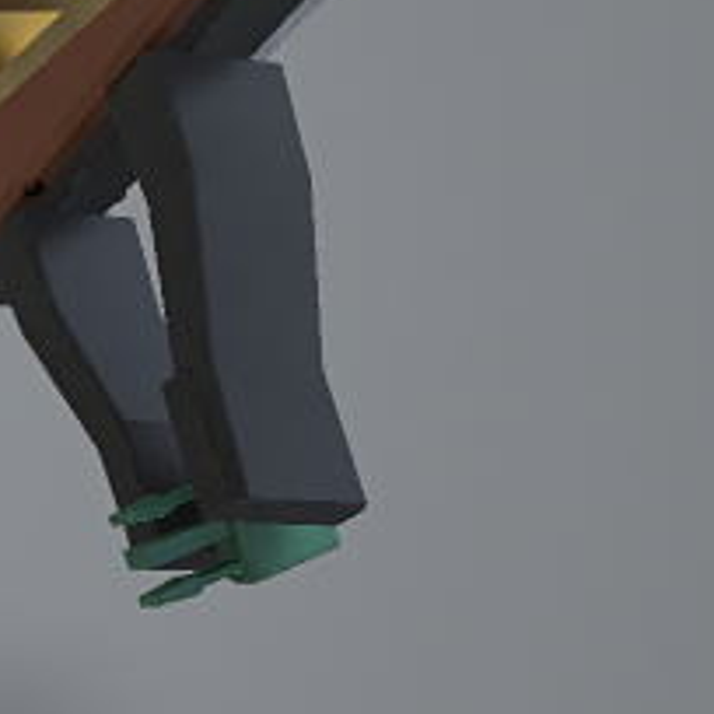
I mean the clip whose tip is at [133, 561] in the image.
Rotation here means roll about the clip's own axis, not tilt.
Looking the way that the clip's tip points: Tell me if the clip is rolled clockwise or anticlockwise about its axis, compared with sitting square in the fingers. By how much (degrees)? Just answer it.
20° anticlockwise
